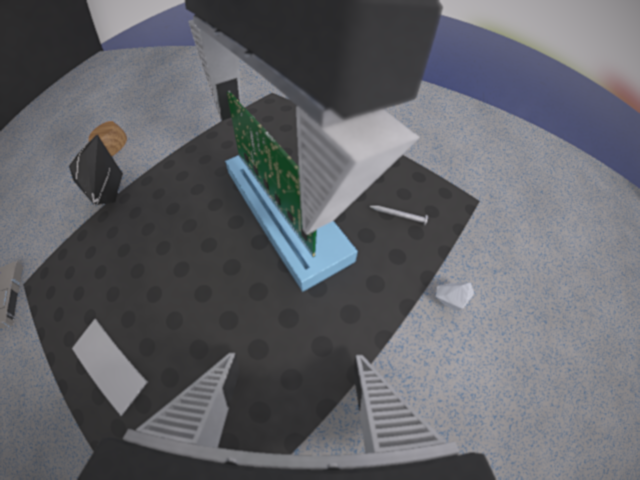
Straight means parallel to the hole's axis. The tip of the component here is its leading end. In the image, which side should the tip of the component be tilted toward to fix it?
Right
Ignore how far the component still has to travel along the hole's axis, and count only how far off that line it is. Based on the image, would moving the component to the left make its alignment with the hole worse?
No
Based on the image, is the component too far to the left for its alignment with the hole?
No
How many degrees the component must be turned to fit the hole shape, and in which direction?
2° clockwise
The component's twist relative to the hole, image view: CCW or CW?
CCW
